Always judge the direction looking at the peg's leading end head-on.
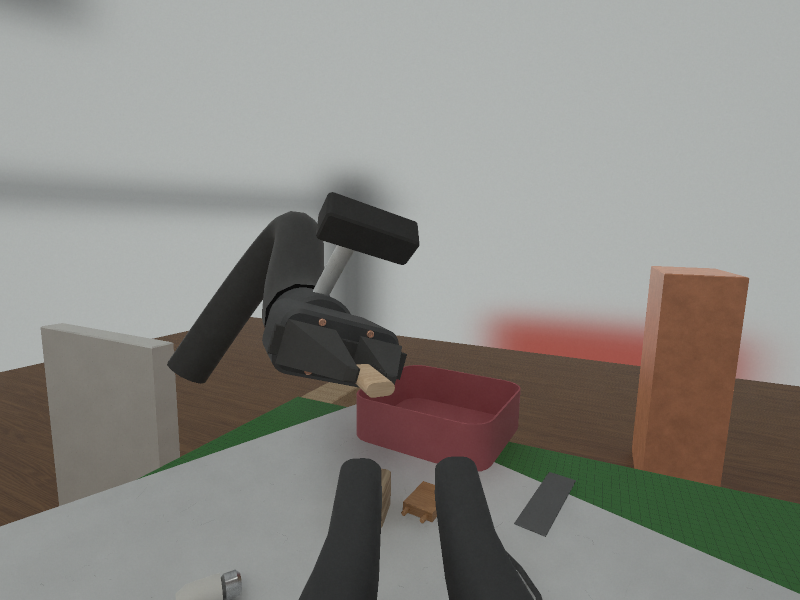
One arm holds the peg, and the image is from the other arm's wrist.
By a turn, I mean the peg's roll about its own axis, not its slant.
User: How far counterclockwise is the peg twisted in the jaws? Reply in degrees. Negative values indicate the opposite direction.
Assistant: +17
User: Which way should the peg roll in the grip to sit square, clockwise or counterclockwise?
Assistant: Clockwise
